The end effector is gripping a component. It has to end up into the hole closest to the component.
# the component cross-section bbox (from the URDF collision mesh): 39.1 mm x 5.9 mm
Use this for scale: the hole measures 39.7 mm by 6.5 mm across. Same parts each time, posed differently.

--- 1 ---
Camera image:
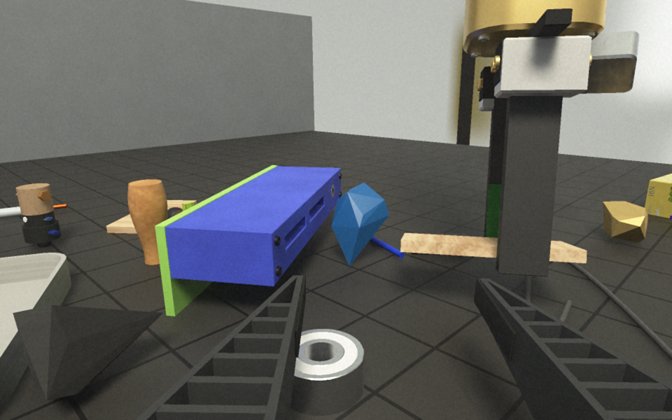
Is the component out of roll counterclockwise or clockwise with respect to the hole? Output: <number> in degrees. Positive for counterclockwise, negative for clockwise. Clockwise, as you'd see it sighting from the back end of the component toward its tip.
-13
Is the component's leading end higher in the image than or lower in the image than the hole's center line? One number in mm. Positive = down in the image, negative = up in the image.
2.4
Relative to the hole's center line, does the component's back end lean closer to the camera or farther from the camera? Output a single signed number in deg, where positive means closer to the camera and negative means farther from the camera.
0
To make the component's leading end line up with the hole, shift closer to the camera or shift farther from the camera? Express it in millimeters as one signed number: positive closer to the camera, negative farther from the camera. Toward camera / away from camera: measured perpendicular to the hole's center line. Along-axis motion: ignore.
5.3

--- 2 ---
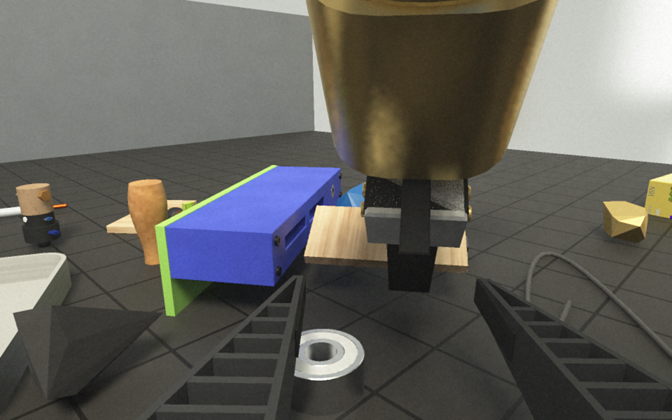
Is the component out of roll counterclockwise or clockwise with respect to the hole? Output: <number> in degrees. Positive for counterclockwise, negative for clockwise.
28
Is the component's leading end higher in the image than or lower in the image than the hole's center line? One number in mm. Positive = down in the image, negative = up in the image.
0.5
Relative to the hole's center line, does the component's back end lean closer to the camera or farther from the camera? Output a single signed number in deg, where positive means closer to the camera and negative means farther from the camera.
-2
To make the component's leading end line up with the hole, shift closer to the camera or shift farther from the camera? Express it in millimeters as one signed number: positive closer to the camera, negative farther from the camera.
8.0

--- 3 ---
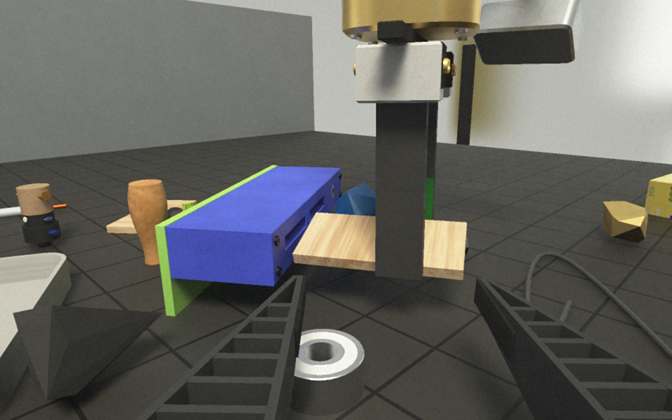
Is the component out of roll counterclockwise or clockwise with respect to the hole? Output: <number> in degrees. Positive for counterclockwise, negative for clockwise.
17
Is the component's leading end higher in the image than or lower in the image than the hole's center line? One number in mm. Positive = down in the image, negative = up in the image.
2.5
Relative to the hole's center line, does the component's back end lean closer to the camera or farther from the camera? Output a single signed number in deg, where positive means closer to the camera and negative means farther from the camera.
6
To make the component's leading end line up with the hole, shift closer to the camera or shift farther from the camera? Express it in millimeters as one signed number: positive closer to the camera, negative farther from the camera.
0.9

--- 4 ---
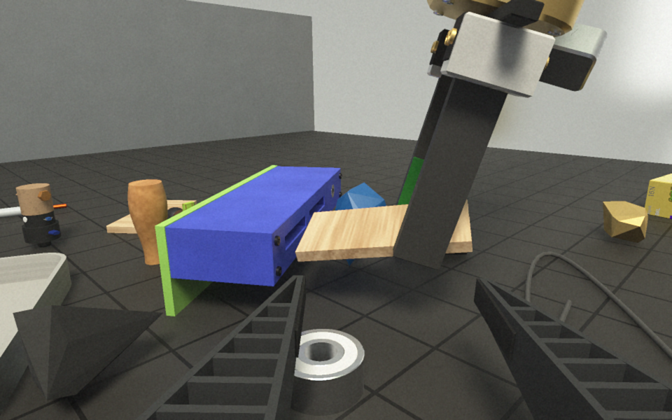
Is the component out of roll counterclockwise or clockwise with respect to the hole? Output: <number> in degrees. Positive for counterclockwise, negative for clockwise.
14
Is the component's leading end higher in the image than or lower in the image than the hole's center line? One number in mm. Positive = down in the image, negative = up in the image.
2.1
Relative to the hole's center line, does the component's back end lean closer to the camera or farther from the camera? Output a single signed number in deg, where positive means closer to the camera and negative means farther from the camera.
5
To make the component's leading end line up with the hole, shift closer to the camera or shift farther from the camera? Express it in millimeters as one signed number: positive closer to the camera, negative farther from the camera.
-4.7

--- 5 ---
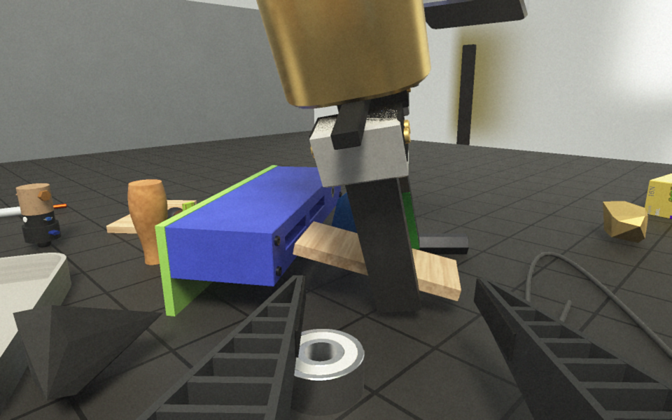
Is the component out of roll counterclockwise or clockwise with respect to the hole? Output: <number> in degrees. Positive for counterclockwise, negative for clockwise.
0
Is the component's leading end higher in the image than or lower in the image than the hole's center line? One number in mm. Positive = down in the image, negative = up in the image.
2.7
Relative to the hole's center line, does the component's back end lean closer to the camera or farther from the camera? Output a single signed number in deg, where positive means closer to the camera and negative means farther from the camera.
-5
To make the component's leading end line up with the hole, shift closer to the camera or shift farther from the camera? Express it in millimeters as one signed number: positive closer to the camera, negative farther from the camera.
-1.2

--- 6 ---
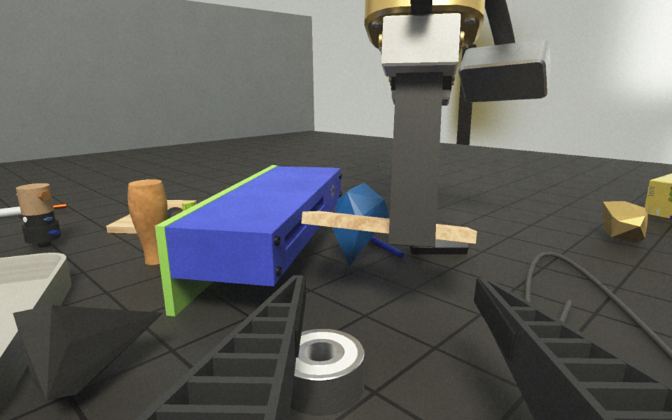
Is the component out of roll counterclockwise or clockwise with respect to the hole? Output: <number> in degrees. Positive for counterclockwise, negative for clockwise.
-15
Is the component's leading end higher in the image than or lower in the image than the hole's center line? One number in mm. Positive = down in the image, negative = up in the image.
-8.3
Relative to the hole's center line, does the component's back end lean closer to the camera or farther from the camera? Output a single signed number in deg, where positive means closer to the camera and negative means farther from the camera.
-1
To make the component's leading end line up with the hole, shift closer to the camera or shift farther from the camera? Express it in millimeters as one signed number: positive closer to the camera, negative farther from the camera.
-2.4
